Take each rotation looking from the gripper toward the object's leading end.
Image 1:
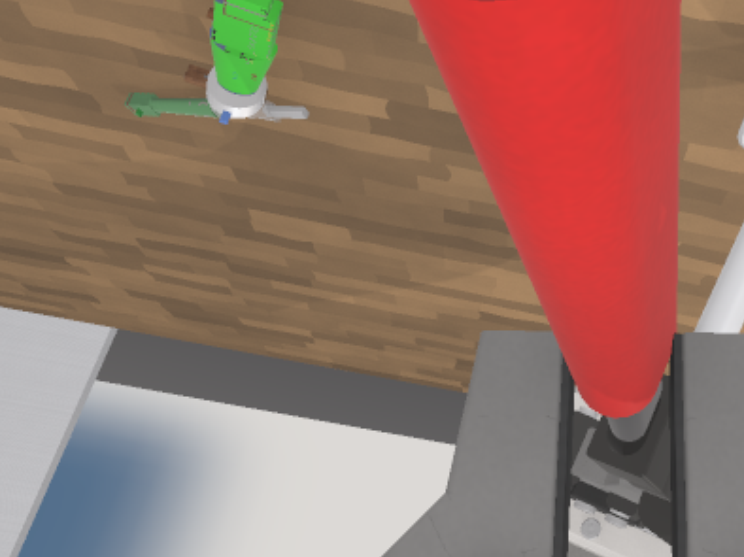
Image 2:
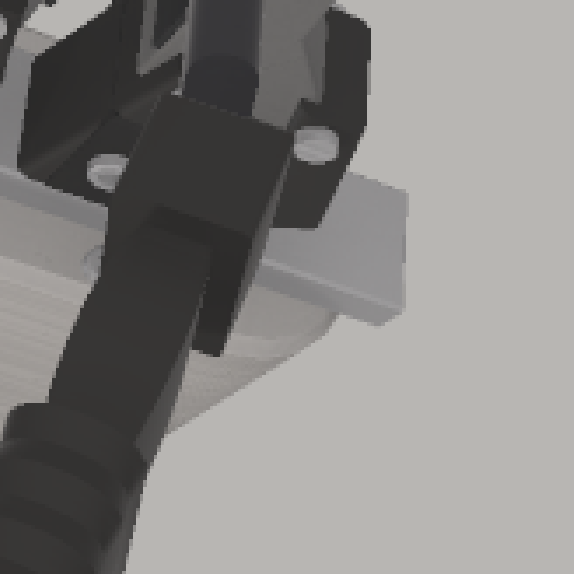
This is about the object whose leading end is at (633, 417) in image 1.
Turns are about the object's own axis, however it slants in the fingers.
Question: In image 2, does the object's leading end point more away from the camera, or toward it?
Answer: Away

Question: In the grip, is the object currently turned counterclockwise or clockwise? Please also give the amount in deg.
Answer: 0°
